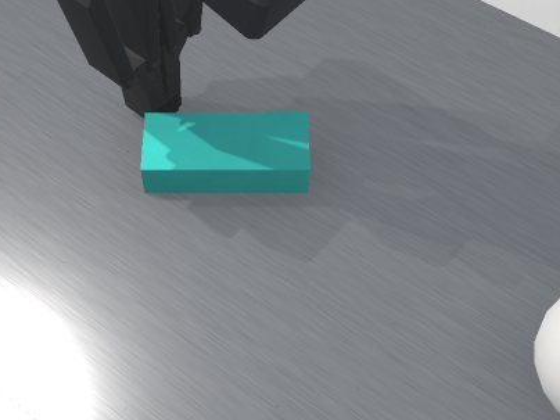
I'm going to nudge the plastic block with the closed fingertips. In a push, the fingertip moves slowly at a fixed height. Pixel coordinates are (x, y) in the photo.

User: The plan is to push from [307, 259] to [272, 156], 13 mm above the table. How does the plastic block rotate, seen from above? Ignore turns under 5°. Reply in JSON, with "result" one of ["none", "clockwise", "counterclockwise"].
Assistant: {"result": "counterclockwise"}
